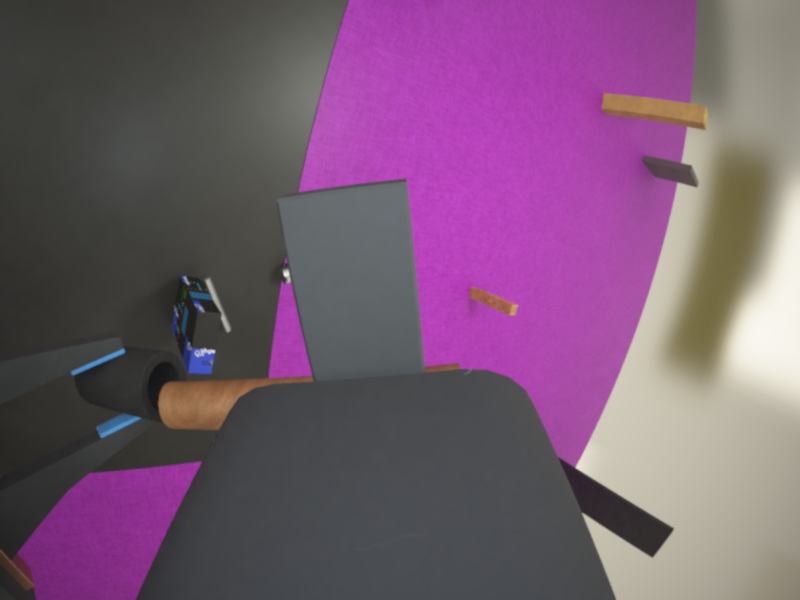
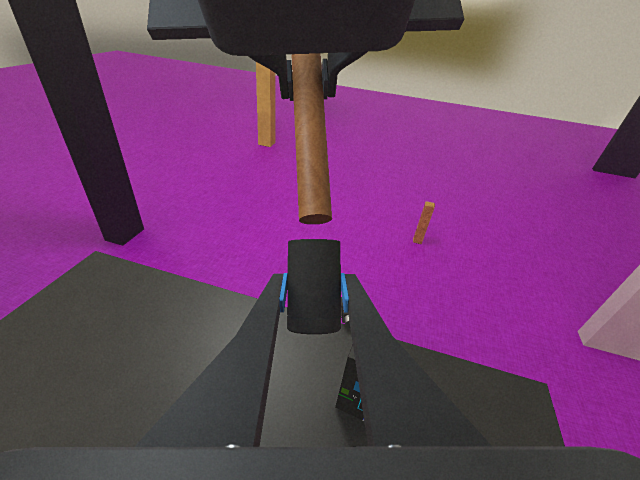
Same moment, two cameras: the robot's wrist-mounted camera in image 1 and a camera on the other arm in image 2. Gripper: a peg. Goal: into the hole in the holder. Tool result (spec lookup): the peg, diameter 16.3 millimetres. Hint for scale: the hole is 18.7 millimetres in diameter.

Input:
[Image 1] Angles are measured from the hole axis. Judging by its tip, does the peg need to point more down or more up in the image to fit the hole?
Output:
up

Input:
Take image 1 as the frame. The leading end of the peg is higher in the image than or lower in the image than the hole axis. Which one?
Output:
Lower

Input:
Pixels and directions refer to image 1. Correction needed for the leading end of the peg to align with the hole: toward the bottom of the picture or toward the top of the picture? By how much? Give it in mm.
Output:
Up, 5.9 mm

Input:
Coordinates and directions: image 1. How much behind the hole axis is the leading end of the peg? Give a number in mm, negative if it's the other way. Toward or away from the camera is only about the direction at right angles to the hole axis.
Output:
-6.0

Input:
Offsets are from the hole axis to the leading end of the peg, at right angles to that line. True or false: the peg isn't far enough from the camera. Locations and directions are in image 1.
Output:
True

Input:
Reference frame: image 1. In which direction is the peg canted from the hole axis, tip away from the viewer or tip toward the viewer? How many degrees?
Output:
Toward, 5°

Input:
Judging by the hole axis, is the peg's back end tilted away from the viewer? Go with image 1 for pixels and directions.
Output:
Yes
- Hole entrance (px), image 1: (165, 387)
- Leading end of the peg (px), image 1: (172, 405)
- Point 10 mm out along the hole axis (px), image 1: (185, 390)
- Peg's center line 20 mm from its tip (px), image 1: (220, 405)
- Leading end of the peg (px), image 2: (315, 219)
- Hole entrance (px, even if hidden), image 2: (314, 241)
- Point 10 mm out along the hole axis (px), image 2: (314, 222)
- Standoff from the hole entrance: 9.9 mm
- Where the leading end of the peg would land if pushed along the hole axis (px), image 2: (315, 239)
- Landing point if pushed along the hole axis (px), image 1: (152, 401)

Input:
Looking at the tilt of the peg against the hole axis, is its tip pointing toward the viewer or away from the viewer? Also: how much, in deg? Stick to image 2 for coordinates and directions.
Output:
Toward, 9°

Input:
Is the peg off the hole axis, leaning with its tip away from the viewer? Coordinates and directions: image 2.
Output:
No
